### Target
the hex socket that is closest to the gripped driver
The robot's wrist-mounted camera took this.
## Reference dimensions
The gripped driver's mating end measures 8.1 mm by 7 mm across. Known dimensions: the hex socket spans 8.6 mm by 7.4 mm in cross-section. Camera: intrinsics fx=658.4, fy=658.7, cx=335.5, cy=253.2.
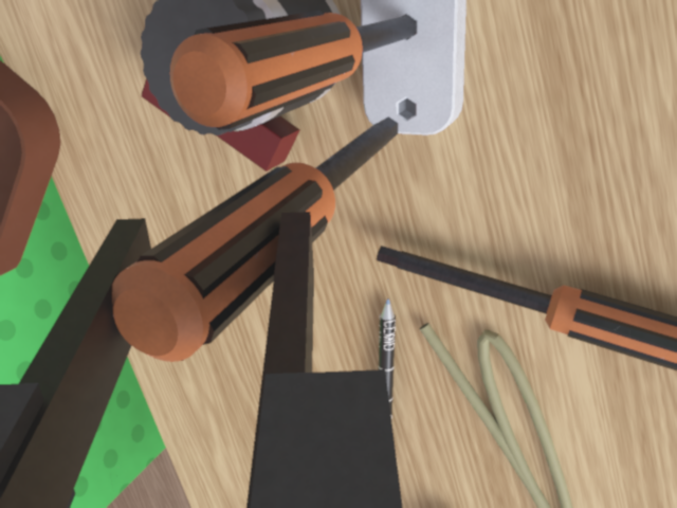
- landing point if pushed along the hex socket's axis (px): [413, 112]

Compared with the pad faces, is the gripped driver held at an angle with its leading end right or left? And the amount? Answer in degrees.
22° right
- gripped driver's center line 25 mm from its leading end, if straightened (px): [362, 144]

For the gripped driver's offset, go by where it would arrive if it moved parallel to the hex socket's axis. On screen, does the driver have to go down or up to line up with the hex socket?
Up

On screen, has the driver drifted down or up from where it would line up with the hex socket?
Down

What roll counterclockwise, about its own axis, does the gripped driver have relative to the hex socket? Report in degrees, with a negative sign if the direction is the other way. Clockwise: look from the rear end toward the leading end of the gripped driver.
-1
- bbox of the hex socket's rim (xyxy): [397, 98, 415, 119]
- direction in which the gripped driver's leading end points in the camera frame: [0.36, -0.39, 0.85]

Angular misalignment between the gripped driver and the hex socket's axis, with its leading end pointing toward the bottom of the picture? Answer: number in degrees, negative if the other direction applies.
-1

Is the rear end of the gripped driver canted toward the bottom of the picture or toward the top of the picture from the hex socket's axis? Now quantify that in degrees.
1° down
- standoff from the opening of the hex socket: 28 mm
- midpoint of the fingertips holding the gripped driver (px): [218, 245]
